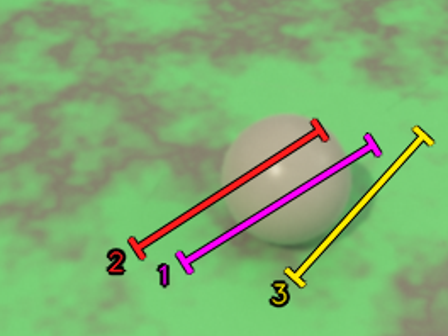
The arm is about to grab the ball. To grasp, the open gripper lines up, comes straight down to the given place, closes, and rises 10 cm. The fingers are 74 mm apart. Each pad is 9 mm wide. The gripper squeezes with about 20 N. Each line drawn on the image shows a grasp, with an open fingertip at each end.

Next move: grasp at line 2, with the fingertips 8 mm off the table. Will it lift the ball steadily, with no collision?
No.
